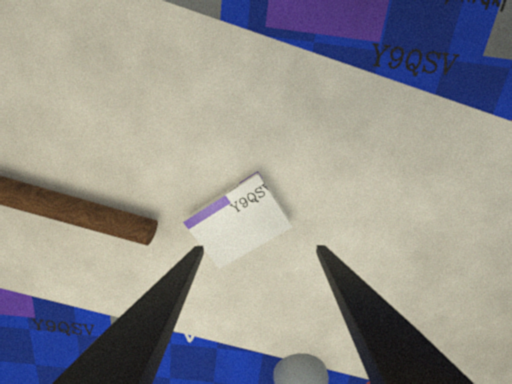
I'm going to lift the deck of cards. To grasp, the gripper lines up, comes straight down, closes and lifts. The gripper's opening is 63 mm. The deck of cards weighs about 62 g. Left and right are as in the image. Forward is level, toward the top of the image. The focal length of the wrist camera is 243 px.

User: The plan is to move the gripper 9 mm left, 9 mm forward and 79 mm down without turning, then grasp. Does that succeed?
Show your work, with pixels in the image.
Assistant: Open fingertips: (212, 193) and (286, 193)
Their height above the table: 21 mm
Way in: clear.
Between the pads: nothing. They close 4 mm short of it.
Answer: No

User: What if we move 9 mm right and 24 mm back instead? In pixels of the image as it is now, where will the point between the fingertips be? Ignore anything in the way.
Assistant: (275, 285)

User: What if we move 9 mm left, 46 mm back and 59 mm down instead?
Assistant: (248, 262)

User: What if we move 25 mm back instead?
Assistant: (259, 286)

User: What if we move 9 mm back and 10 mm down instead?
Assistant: (259, 253)

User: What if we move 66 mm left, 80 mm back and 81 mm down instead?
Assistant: (191, 280)

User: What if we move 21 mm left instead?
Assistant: (223, 248)

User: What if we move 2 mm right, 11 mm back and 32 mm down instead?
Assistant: (262, 240)

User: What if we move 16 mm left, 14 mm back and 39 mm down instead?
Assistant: (237, 239)
